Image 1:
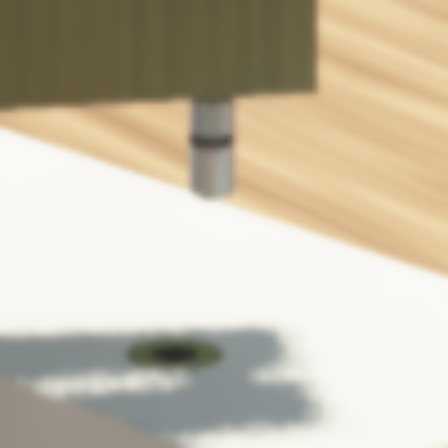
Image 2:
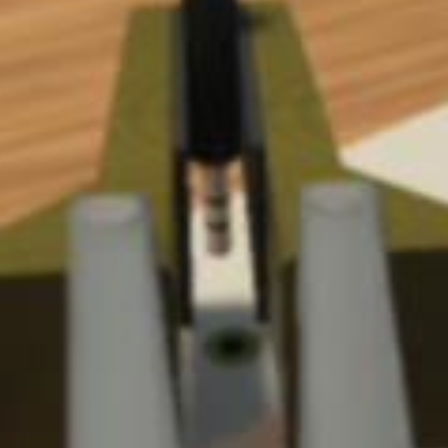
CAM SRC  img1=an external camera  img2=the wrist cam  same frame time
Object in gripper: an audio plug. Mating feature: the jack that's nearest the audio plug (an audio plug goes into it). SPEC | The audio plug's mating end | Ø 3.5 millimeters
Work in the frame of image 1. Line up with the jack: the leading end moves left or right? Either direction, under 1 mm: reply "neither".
left
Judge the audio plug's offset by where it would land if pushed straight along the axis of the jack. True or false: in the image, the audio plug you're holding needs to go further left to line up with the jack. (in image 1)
True
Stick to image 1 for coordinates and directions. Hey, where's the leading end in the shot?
(211, 196)
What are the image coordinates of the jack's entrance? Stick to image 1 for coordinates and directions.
(174, 354)
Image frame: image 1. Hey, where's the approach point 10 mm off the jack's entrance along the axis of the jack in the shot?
(174, 227)
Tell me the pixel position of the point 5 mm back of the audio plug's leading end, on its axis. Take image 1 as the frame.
(211, 132)
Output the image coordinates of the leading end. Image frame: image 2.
(219, 252)
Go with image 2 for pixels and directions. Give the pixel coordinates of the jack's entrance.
(232, 346)
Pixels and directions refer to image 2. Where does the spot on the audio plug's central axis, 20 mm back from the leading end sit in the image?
(213, 109)
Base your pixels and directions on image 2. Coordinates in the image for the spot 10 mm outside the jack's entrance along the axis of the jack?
(230, 278)
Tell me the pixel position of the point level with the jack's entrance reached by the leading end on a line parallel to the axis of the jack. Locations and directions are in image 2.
(222, 332)
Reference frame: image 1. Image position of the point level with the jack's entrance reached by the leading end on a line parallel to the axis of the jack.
(211, 347)
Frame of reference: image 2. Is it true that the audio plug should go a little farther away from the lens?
No
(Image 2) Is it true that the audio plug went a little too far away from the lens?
Yes
